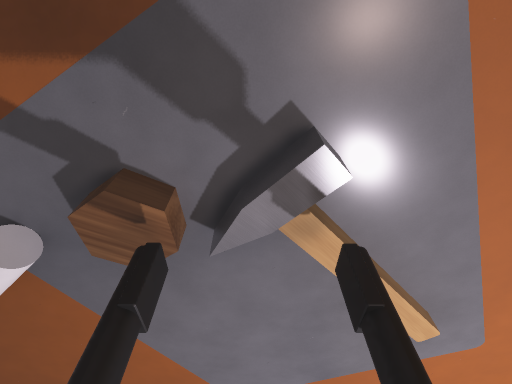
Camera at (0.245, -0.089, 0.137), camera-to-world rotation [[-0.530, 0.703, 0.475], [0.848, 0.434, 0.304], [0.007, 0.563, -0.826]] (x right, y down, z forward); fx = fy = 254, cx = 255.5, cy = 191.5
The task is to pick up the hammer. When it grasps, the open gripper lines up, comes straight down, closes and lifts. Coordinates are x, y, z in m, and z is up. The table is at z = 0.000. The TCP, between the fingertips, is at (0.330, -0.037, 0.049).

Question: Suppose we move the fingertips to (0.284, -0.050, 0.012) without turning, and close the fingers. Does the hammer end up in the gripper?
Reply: No

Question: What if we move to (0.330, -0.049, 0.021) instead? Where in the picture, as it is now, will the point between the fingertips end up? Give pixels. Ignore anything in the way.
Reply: (235, 212)

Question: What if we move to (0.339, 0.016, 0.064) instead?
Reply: (327, 323)

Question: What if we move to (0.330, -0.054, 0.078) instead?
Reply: (216, 300)

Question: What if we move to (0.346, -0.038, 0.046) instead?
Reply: (235, 268)
